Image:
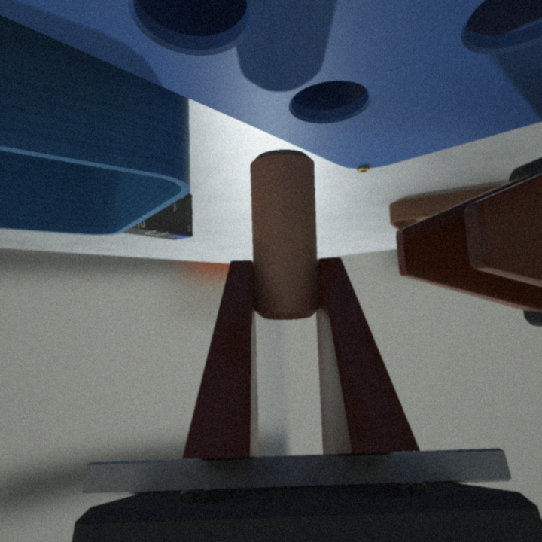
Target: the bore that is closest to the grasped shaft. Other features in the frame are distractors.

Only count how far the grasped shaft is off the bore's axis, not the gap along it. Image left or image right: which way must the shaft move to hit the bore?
Image right

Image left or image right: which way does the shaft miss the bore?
Image left

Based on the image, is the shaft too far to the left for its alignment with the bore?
Yes

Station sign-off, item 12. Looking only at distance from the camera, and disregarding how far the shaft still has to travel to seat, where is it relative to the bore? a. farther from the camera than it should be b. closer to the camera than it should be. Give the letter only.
a

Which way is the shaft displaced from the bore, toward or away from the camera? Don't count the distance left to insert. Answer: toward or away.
away

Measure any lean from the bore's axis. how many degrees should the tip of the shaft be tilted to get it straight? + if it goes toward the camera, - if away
-5°

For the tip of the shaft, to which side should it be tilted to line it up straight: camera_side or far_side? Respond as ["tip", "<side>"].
["tip", "far_side"]
